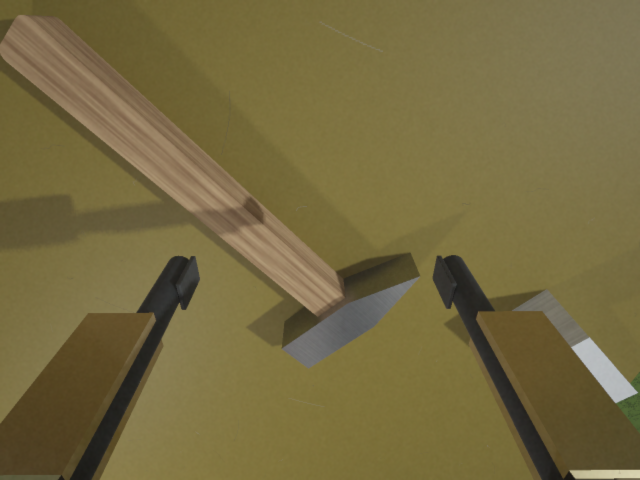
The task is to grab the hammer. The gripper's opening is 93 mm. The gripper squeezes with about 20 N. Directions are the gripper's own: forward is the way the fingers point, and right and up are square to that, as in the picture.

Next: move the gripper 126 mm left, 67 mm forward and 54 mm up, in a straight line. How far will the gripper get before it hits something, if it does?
All the way

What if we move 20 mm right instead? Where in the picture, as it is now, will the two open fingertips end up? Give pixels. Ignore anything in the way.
(249, 267) and (484, 266)

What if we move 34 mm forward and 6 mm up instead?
(216, 215) and (415, 215)

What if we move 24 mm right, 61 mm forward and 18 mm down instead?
(276, 231) and (440, 230)
